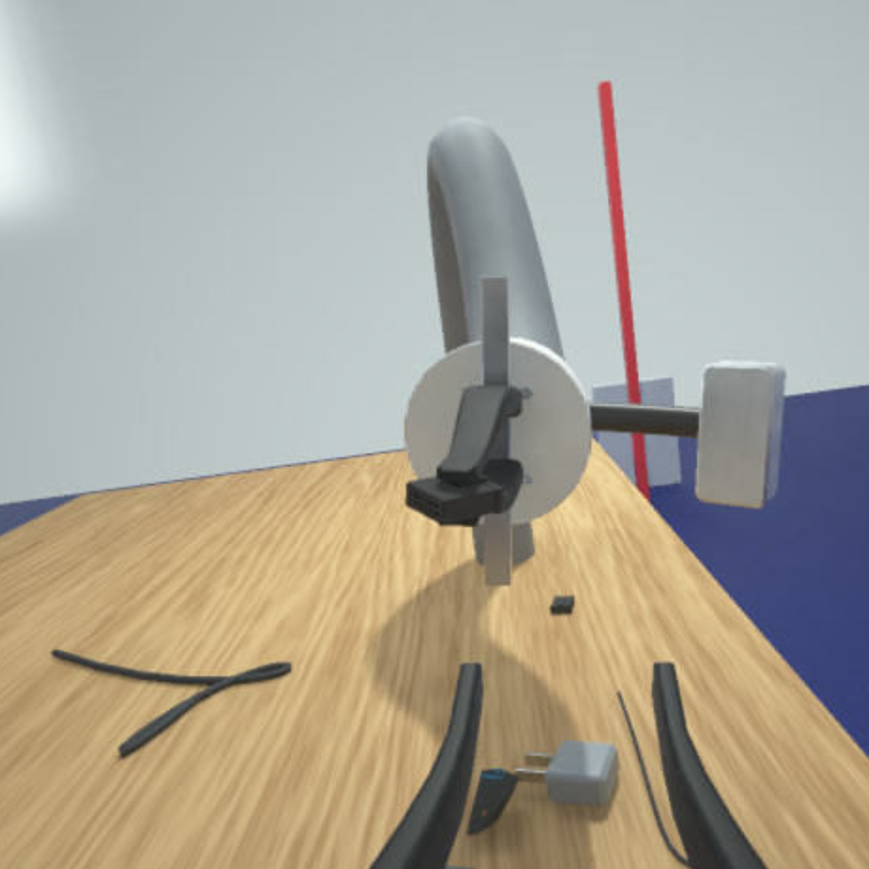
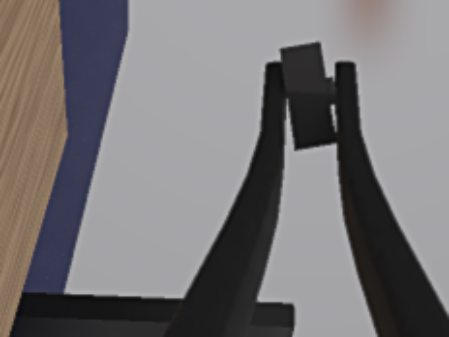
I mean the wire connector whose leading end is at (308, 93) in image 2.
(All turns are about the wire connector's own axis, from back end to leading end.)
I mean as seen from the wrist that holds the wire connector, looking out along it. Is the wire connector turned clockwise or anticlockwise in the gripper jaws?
Anticlockwise
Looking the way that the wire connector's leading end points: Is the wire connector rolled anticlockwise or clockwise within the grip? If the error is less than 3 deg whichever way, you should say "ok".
Anticlockwise
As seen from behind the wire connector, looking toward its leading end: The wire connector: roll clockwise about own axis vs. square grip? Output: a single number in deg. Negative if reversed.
-9
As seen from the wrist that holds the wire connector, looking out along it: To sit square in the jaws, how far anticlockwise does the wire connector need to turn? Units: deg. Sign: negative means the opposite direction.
-9
